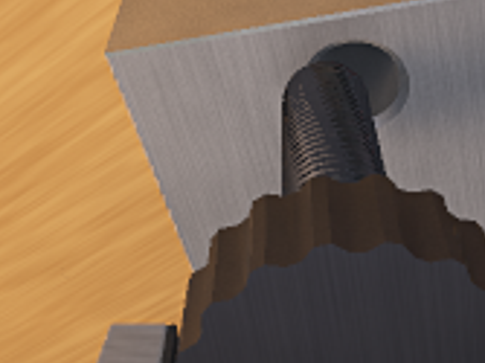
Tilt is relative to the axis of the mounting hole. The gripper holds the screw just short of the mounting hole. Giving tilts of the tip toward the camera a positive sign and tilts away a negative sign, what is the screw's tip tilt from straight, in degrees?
-12°
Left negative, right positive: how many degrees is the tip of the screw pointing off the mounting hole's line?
-3°
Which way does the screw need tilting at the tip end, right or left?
Right
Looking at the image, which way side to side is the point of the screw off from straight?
Left
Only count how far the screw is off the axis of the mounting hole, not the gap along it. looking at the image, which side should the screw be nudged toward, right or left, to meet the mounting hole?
right
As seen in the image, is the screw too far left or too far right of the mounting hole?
Too far left
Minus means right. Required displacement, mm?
-7.0 mm
